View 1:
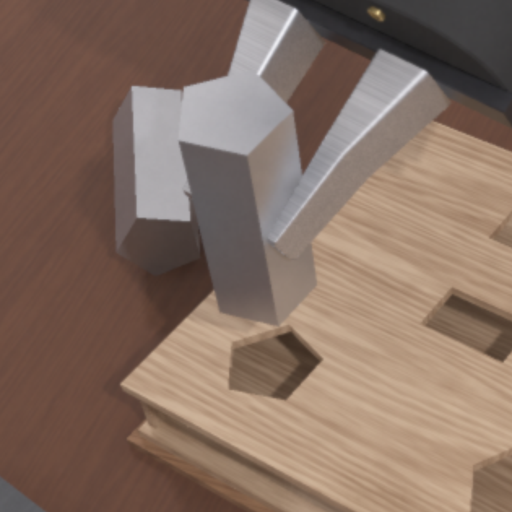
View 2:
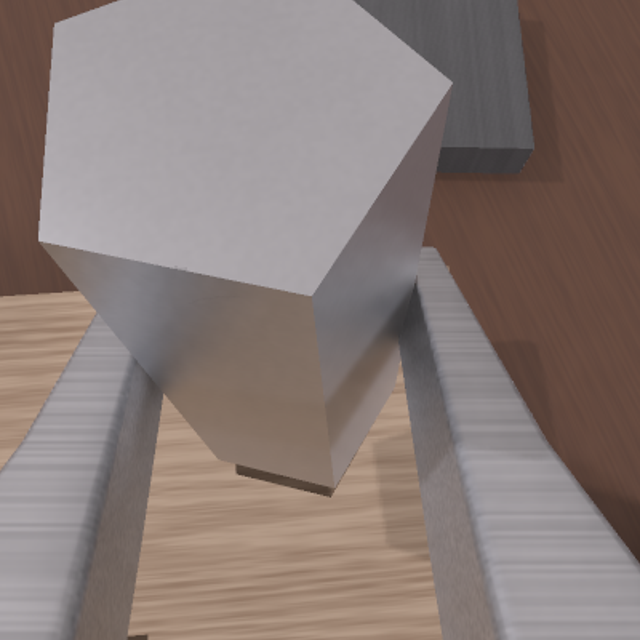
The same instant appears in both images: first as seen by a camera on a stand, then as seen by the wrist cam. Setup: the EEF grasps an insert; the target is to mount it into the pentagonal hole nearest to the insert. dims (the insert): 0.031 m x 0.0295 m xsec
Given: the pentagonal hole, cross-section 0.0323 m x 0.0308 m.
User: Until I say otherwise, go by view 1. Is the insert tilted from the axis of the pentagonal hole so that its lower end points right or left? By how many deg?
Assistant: 1° left
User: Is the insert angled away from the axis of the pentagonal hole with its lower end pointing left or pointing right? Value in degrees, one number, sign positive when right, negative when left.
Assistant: -1
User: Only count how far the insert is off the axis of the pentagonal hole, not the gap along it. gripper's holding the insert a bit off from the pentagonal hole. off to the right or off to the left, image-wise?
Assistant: to the right
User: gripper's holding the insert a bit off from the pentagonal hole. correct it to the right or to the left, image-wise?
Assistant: to the left
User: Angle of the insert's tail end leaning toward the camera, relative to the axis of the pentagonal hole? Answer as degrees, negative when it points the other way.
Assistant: 6
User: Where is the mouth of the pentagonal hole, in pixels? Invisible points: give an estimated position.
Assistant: (271, 362)
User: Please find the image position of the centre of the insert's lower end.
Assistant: (264, 286)
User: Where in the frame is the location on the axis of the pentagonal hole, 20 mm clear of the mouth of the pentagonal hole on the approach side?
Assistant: (261, 322)
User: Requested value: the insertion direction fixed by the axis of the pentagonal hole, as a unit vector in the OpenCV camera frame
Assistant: [0.06, 0.63, 0.77]
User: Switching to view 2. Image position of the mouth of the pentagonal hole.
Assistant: (298, 420)
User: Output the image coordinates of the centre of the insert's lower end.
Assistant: (295, 395)
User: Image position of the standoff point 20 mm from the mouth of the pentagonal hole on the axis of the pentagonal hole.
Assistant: (302, 398)
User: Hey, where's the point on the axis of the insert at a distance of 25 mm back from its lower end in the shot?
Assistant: (283, 343)
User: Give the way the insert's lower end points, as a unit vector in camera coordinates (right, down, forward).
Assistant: [0.08, 0.38, 0.92]
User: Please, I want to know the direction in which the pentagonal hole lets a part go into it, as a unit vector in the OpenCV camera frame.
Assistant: [-0.02, 0.34, 0.94]
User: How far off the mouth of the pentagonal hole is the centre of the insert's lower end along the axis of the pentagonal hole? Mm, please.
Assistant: 35 mm
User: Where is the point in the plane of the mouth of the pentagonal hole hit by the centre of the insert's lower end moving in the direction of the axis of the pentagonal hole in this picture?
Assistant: (291, 434)
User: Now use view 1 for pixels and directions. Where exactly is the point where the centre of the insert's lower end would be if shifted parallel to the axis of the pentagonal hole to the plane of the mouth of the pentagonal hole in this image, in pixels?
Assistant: (281, 359)
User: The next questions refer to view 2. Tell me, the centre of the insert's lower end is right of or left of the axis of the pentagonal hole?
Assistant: Left
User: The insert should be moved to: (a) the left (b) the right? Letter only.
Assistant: b
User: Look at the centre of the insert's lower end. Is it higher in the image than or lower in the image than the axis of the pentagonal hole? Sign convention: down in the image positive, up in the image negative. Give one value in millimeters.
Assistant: 3
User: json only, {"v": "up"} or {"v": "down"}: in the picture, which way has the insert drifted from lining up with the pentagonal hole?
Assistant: {"v": "down"}
